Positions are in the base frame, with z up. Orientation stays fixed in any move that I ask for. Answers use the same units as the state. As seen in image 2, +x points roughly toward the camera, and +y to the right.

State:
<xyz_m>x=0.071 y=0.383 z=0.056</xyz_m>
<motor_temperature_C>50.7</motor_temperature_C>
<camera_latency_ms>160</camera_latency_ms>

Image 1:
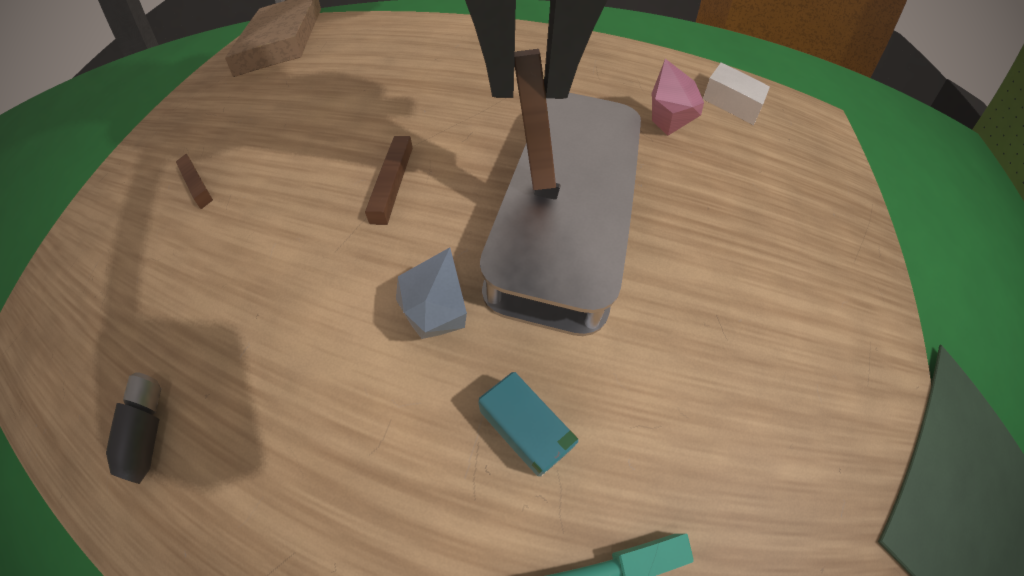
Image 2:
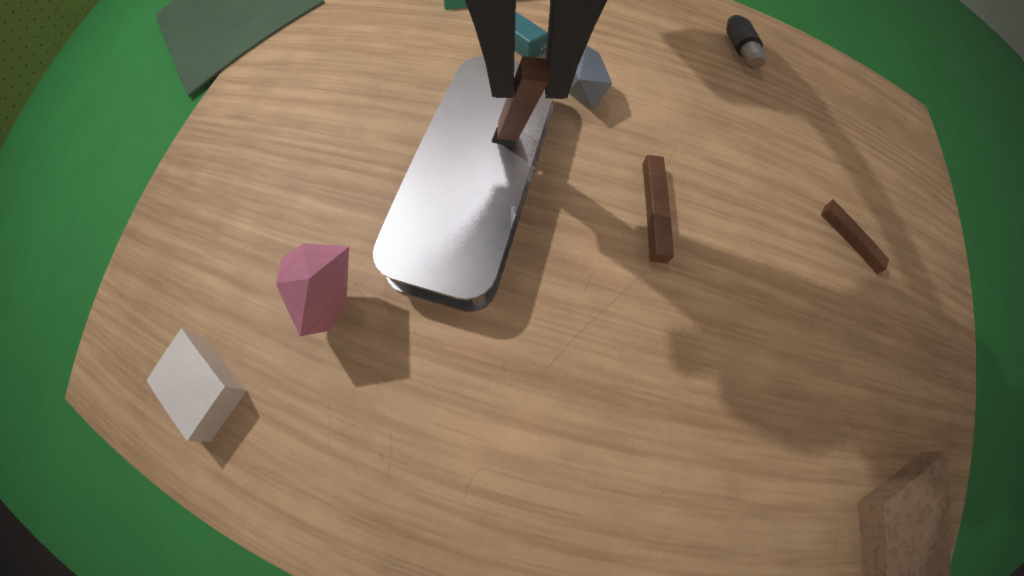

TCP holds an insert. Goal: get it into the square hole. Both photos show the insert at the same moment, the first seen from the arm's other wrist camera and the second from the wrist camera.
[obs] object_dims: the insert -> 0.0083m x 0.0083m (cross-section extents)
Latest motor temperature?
50.7 C
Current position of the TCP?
x=0.071 y=0.383 z=0.056
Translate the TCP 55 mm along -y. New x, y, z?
x=0.071 y=0.328 z=0.056
